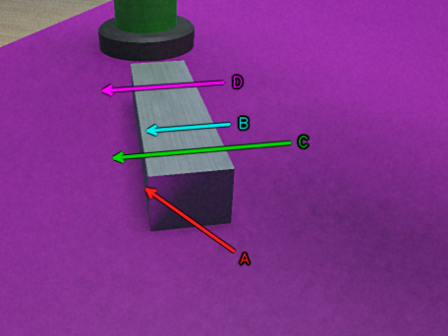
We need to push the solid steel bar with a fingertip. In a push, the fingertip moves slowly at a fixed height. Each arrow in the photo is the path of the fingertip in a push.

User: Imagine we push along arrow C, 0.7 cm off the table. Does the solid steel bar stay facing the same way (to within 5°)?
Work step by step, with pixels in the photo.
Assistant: The push goes from (289, 142) to (114, 157).
In the photo, it goes mostly left.
The center of mass is at (170, 127). Projected to the push's height, it's at (171, 139).
The push's line passes below the center of mass.
Pushing left, below the center of mass, turns it clockwise.
Answer: No.
